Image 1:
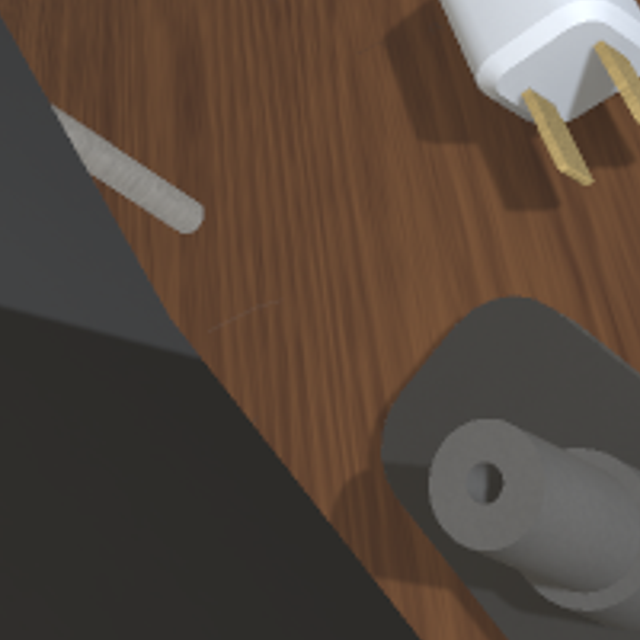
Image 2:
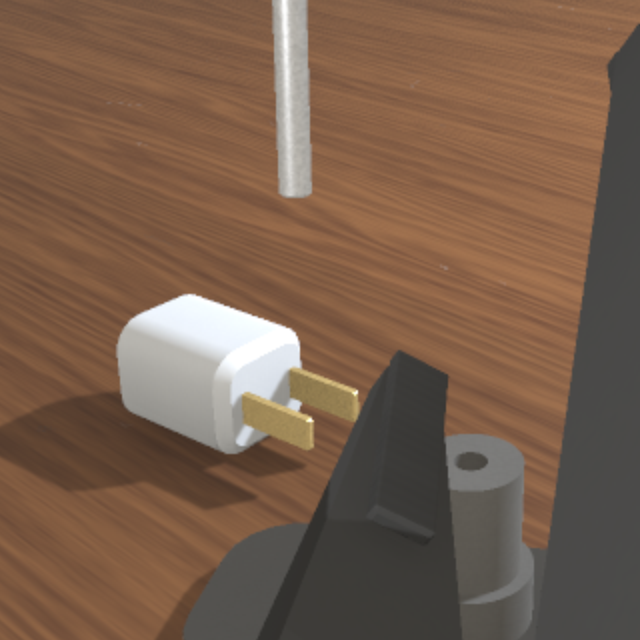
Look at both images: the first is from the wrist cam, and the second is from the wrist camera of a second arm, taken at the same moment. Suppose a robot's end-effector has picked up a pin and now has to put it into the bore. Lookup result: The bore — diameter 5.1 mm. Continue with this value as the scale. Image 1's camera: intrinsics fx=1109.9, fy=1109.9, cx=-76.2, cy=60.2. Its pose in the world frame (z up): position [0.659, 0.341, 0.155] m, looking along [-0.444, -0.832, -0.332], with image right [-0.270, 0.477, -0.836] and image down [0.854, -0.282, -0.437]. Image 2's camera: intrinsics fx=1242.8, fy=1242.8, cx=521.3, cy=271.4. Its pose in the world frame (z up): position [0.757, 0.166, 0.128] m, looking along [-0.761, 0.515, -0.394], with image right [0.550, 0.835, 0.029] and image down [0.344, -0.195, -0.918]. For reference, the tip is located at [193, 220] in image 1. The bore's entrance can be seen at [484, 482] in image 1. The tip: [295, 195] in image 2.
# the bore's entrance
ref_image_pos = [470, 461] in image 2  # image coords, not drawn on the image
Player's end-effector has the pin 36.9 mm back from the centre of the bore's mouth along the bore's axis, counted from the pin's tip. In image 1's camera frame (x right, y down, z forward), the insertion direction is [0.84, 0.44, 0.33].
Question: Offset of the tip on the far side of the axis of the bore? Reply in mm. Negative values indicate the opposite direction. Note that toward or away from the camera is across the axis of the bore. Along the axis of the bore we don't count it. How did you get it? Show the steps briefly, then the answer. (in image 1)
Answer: Image 1: tip at [193, 220], bore at [484, 482]
Image 2: tip at [295, 195], bore at [470, 461]
Let g be the gap along the axis, d the offset away from image 1's camera, and s the offset downward in image 1
s ≈ -13.4 mm
In image 1 it looks 40.7 mm out along the axis: 0.63 g + 0.78 d + 0.05 s = 40.7
In image 2 it looks 36.7 mm out along the axis: 0.85 g - 0.07 d - 0.52 s = 36.7
Solving: g = 36.9 mm, d = 23.2 mm
Final answer: +23.2
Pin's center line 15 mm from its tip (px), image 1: [109, 164]
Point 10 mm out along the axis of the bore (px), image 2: [471, 400]
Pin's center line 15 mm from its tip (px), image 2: [292, 88]
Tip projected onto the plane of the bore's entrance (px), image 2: [305, 424]
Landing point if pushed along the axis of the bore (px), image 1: [389, 321]
